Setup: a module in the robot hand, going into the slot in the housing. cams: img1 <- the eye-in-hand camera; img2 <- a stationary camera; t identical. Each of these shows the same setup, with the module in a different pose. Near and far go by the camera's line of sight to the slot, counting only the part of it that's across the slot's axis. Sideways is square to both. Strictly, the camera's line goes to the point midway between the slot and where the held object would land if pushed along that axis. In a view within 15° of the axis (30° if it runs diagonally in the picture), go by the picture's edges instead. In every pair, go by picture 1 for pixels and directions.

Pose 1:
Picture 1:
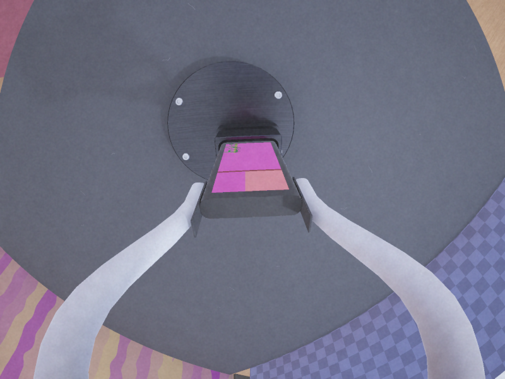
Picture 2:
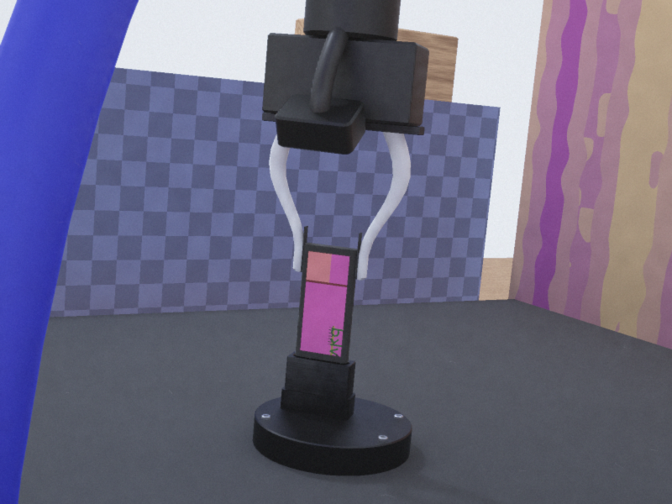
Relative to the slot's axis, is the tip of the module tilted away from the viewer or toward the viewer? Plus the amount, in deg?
0°
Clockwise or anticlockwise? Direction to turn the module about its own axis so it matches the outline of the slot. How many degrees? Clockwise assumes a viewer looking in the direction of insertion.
0°
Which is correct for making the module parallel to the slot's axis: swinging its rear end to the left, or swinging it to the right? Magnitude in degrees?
0°
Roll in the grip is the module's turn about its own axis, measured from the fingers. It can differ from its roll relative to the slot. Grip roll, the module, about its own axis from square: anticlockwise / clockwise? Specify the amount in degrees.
0°
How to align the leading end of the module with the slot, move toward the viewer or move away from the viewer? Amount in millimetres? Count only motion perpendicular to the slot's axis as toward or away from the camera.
0.0 mm
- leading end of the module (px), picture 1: (248, 147)
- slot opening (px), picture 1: (248, 147)

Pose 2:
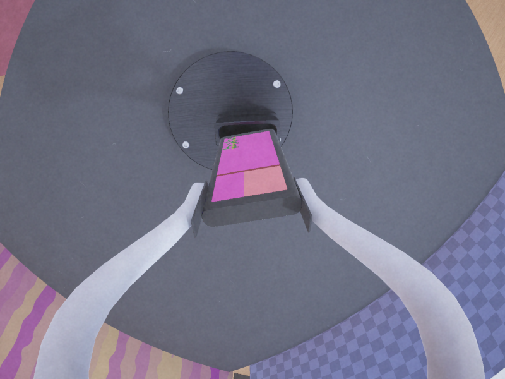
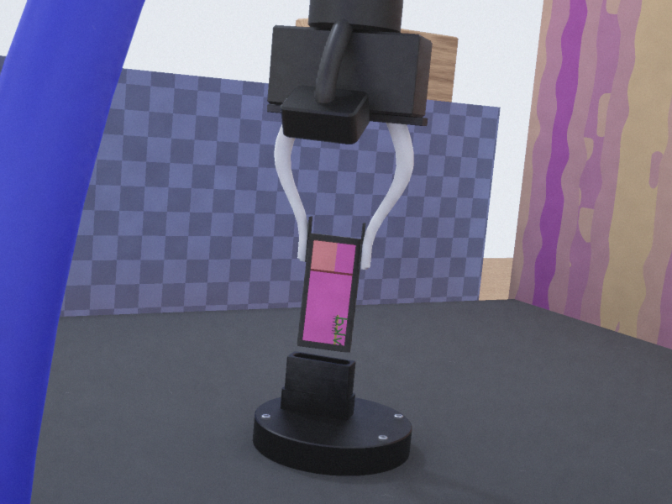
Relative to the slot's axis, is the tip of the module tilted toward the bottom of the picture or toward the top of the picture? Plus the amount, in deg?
up, 6°
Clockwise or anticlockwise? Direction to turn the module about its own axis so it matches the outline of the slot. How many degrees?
clockwise, 8°
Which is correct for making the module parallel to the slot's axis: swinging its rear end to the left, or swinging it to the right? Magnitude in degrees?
0°
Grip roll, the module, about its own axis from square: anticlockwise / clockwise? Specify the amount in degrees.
anticlockwise, 8°
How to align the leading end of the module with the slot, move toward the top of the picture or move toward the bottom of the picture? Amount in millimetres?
up, 2.9 mm
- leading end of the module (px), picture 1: (247, 138)
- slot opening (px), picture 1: (247, 132)

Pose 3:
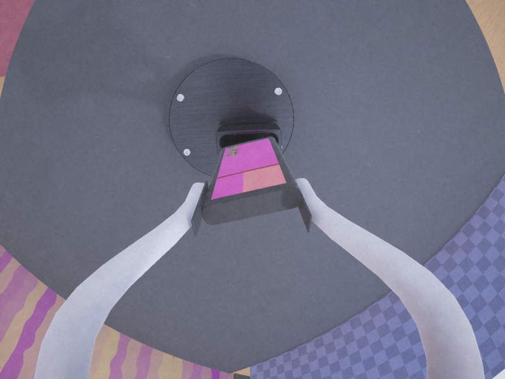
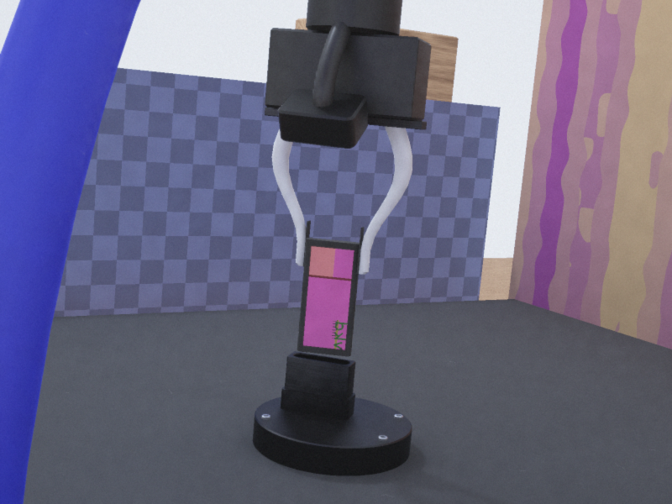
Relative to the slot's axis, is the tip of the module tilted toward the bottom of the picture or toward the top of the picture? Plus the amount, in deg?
0°
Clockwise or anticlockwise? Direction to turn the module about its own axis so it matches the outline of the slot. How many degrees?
clockwise, 11°
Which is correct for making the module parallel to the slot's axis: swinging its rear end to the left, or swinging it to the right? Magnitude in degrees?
0°
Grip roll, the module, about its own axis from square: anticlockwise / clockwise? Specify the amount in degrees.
anticlockwise, 11°
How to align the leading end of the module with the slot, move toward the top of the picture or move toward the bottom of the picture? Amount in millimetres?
up, 3.2 mm
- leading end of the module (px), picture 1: (248, 147)
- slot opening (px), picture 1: (249, 142)

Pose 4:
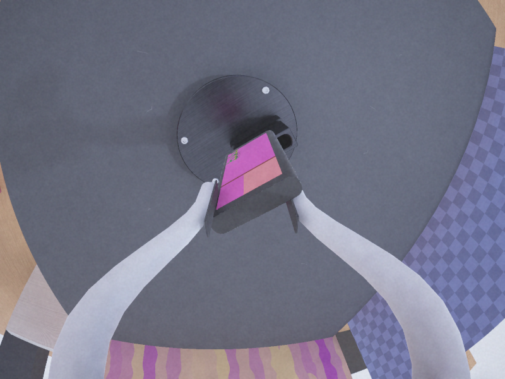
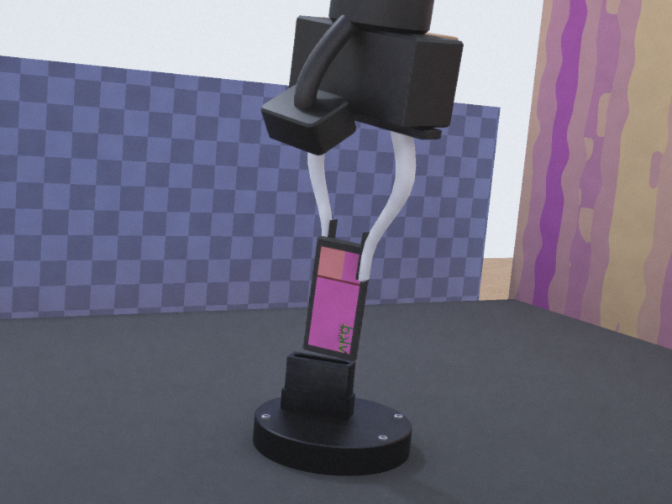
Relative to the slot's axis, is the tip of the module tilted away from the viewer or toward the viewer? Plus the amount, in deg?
away, 7°
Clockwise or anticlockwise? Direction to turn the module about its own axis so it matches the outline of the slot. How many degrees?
clockwise, 1°
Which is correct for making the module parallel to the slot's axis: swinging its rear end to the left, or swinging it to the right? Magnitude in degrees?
right, 5°
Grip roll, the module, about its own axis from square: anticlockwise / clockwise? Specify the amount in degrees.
anticlockwise, 29°
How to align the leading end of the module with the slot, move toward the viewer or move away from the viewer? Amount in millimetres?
away, 14.0 mm
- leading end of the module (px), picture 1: (250, 147)
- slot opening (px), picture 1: (267, 151)

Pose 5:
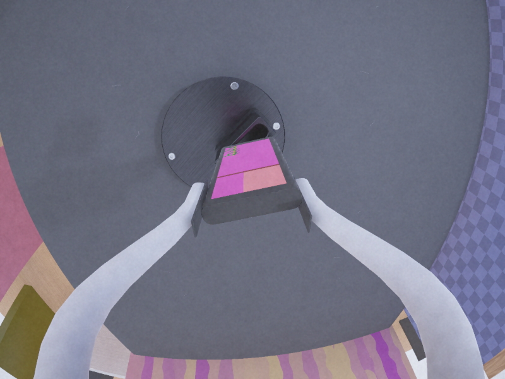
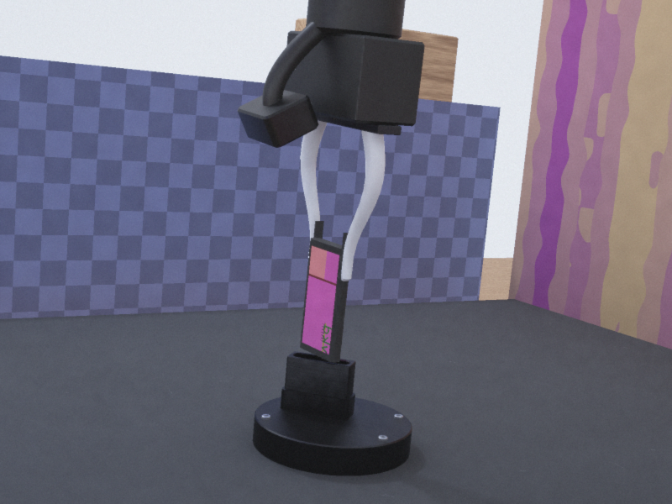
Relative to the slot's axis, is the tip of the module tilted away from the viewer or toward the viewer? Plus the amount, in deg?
away, 2°
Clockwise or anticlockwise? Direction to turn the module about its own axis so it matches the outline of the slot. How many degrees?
anticlockwise, 33°
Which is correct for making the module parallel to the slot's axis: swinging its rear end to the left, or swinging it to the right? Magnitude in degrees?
right, 3°
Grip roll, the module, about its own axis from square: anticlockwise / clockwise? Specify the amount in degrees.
anticlockwise, 11°
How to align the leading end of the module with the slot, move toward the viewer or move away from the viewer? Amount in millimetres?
away, 0.2 mm
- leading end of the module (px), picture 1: (248, 147)
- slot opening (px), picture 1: (244, 147)

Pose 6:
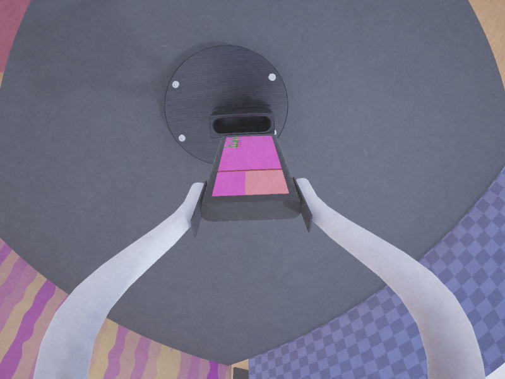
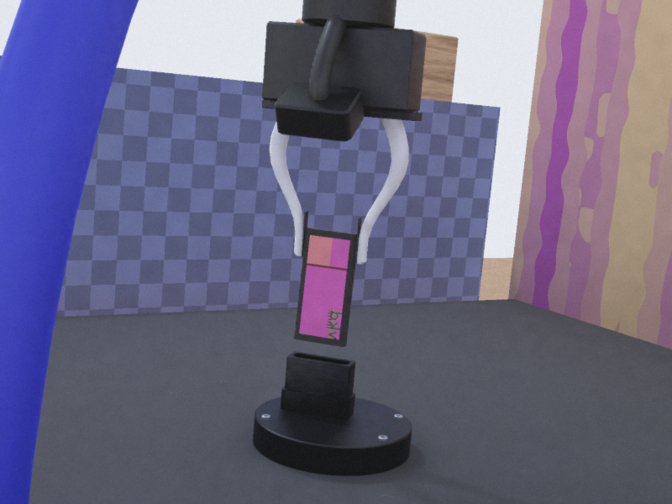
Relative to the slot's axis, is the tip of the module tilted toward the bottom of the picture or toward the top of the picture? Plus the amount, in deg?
up, 4°
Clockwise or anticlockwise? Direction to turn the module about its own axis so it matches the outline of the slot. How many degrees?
0°
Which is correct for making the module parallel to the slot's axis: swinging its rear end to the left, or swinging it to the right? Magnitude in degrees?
0°
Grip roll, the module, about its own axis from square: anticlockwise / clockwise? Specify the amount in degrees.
0°
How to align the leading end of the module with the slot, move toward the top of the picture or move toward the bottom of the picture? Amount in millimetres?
up, 9.2 mm
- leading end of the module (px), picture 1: (249, 140)
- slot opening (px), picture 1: (241, 125)
